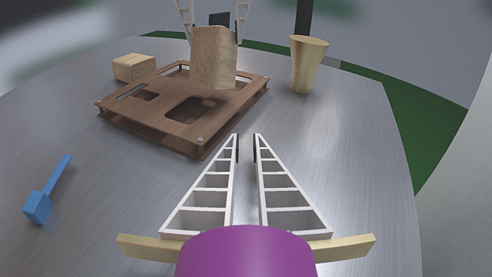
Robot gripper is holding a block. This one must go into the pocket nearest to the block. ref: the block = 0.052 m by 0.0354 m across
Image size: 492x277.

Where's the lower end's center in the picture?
(212, 88)

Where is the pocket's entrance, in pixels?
(190, 107)

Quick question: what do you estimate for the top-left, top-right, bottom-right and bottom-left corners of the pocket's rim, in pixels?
(161, 115), (191, 94), (218, 101), (190, 125)

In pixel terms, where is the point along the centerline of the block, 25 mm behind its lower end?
(214, 65)

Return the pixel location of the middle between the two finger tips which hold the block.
(215, 44)

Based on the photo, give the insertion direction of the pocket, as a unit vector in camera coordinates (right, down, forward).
[-0.07, 0.80, 0.60]

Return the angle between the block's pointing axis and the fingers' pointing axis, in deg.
8

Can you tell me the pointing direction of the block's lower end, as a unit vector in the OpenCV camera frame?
[-0.07, 0.96, 0.27]

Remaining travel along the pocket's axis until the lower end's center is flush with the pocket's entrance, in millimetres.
17.7 mm

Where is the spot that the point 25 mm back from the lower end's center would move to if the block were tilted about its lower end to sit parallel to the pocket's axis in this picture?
(213, 66)

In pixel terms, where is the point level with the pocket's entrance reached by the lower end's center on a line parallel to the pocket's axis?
(212, 102)

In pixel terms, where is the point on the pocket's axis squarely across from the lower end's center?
(189, 93)

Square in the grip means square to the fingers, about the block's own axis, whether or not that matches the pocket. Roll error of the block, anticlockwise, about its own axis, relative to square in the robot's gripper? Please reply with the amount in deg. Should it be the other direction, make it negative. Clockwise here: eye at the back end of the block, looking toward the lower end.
-21

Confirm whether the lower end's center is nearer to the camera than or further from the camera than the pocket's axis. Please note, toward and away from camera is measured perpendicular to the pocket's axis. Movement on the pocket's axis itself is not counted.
Further

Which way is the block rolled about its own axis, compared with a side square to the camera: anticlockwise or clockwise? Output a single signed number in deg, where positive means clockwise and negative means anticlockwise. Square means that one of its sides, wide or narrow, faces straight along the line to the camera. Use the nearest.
26

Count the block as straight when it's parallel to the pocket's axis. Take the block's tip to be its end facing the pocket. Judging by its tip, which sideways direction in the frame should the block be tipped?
Right

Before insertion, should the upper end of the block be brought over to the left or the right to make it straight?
left

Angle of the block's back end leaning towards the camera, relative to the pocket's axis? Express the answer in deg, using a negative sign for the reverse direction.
-21

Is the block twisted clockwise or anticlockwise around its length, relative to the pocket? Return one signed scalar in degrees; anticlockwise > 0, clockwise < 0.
5
